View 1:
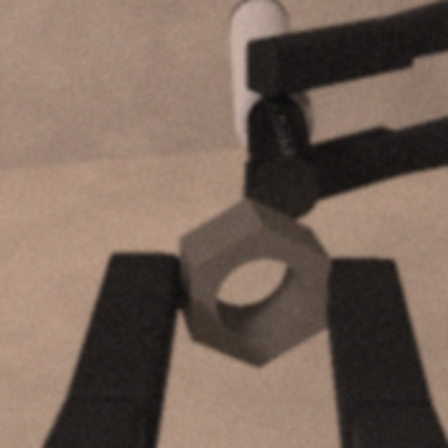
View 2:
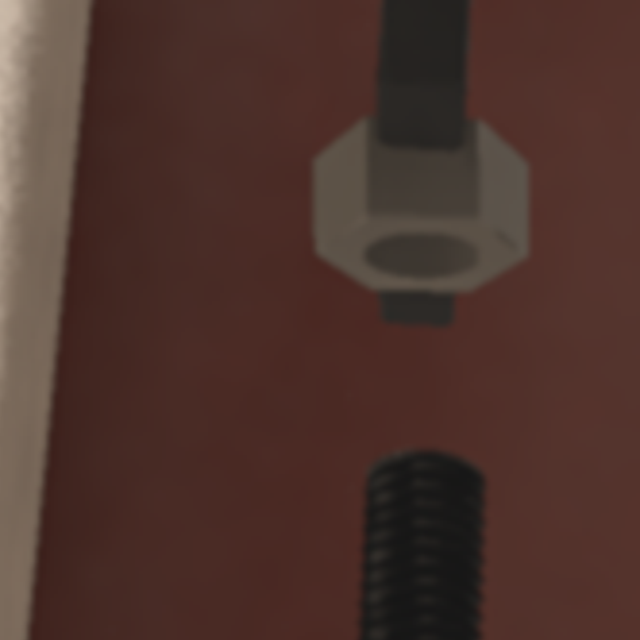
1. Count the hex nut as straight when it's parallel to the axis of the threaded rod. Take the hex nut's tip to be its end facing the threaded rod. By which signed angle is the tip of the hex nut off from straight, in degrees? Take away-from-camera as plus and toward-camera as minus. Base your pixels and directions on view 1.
-4°

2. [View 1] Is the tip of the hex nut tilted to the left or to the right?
The tip is tilted to the left.

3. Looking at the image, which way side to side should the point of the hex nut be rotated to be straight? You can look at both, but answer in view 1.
Right

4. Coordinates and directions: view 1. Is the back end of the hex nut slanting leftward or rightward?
It slants rightward.

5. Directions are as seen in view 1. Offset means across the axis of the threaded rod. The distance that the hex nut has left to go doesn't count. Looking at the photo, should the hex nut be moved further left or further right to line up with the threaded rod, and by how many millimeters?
Further right, 8 mm

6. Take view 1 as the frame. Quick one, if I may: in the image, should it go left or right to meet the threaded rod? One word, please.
right

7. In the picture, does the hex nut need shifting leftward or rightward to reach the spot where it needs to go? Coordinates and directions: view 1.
It needs shifting rightward.
